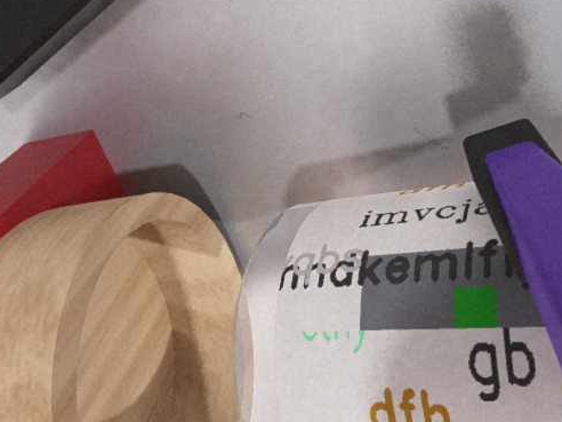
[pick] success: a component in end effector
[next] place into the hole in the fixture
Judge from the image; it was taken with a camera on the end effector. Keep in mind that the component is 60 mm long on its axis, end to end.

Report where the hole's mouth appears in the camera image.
x=178, y=365
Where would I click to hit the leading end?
x=305, y=343
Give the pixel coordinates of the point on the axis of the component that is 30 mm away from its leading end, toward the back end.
x=528, y=341
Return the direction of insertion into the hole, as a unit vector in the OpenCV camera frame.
[-0.94, 0.16, 0.31]
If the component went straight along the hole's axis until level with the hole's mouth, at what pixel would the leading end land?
x=168, y=352
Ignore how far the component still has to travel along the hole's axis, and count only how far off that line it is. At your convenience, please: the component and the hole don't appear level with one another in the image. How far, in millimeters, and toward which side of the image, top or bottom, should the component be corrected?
Toward the bottom, 2.0 mm
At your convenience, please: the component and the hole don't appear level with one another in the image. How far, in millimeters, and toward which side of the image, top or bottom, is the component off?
Toward the top, 2.0 mm
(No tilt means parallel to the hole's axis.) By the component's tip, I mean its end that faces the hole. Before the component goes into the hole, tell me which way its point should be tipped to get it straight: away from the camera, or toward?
Toward
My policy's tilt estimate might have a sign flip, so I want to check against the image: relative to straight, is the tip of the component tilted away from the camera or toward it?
The tip is tilted away from the camera.
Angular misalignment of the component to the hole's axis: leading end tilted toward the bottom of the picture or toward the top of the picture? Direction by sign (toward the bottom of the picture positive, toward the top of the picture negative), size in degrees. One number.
-2.8
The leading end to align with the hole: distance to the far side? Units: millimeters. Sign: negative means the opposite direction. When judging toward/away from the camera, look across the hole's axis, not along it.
+2.7
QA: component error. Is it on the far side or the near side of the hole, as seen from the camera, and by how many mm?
Near side, 2.7 mm
